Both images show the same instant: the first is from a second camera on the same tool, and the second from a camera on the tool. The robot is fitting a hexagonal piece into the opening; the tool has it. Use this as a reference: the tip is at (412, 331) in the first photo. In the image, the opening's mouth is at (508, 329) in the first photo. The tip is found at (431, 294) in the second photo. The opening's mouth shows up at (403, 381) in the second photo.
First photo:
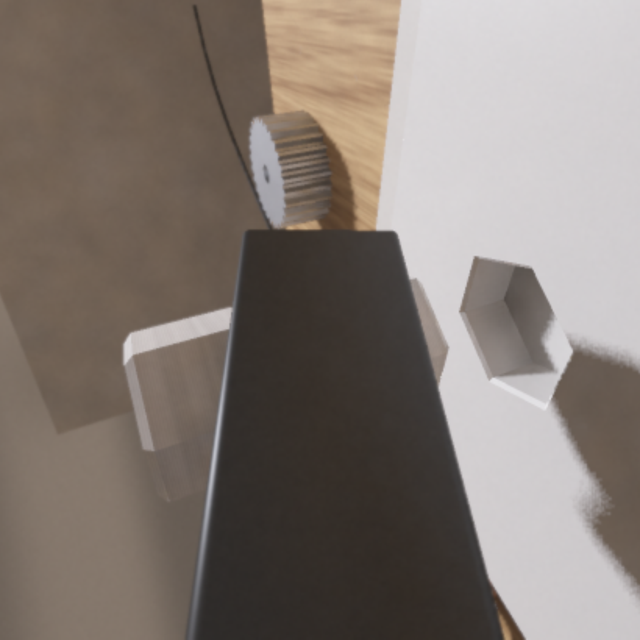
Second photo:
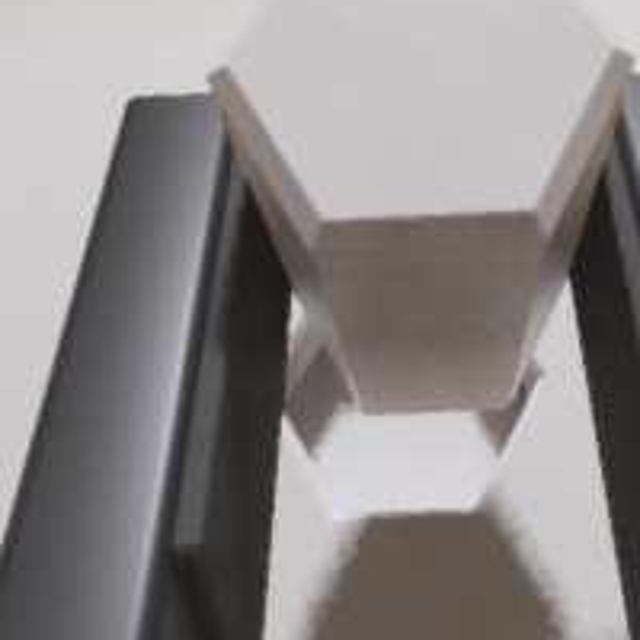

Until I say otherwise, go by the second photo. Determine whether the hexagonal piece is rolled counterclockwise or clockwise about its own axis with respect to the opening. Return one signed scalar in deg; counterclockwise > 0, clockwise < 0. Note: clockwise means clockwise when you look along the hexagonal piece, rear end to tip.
+1
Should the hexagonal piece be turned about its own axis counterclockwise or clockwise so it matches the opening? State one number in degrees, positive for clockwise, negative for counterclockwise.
+1
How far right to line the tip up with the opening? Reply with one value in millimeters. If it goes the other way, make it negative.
-3.2
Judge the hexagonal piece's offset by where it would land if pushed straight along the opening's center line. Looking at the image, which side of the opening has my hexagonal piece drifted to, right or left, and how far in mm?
Right, 3.2 mm
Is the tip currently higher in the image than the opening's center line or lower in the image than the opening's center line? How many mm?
Higher, 3.4 mm
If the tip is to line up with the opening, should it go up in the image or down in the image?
Down
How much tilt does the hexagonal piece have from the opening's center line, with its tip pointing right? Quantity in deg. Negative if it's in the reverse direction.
-1
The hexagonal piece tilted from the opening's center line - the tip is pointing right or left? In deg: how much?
Left, 1°
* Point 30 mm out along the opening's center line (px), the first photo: (349, 384)
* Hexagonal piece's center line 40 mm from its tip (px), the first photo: (154, 411)
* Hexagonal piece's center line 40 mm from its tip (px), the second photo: (422, 72)
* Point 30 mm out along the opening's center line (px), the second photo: (383, 289)
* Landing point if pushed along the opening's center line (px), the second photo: (436, 346)
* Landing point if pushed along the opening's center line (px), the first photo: (500, 303)
